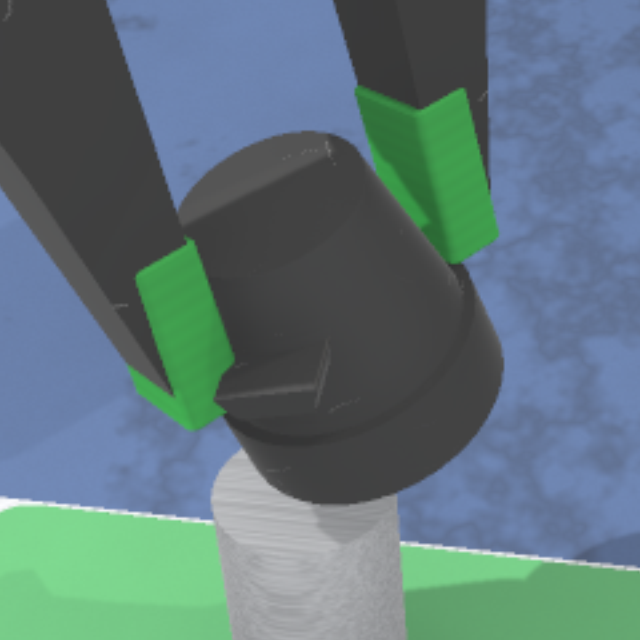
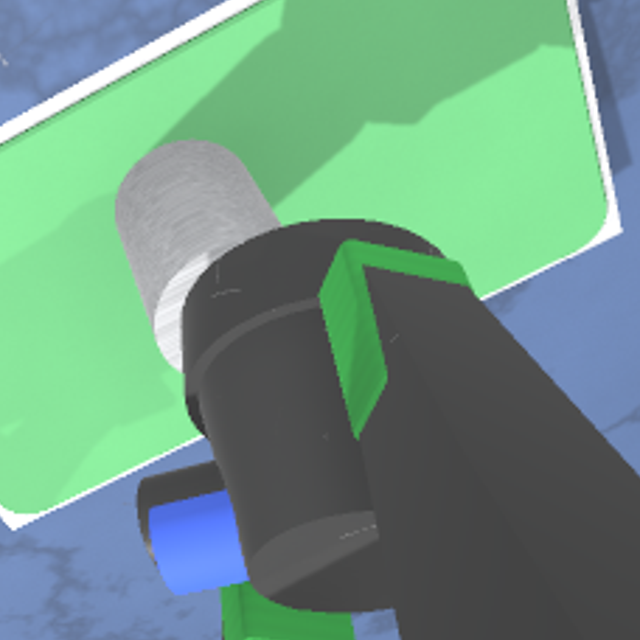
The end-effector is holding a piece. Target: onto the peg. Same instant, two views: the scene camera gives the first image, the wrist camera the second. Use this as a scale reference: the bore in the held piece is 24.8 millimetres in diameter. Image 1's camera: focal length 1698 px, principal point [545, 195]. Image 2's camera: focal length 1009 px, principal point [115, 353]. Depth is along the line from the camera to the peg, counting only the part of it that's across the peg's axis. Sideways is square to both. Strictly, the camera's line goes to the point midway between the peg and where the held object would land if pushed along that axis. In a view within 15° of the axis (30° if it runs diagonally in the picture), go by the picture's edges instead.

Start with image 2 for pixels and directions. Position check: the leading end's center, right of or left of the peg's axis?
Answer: right
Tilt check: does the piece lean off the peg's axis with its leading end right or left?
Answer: right
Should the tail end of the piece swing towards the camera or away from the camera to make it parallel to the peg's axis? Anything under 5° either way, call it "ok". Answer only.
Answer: towards
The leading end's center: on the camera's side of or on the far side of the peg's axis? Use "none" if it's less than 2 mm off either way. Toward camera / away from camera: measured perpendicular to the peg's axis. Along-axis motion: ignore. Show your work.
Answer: Image 2: leading end at [317, 315], peg at [237, 315]
Image 1: leading end at [374, 394], peg at [303, 488]
Let g be the gap along the axis, d the offset away from image 2's camera, and s the offset to the right in image 2
s ≈ 9.5 mm
In image 2 it looks 4.5 mm out along the axis: 0.6 g + 0.8 d - 0.04 s = 4.5
In image 1 it looks 10.8 mm out along the axis: 0.73 g - 0.65 d - 0.22 s = 10.8
Solving: g = 13.8 mm, d = -4.3 mm
Answer: camera's side
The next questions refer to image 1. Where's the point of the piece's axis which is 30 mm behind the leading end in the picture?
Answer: [286, 234]
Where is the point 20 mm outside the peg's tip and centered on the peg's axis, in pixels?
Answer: [290, 373]
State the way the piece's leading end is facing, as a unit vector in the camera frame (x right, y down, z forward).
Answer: [0.29, 0.71, 0.65]
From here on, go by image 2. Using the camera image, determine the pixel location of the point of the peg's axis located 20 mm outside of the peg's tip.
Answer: [277, 400]
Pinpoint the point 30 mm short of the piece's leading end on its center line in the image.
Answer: [352, 521]
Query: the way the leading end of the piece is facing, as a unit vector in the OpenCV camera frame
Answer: [-0.01, -0.78, 0.62]
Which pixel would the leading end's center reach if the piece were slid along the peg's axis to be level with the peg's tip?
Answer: [285, 262]
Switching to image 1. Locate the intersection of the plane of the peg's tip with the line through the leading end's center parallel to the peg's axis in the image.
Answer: [380, 472]
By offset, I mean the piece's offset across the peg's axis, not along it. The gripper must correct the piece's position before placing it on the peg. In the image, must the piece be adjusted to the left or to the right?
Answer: To the left
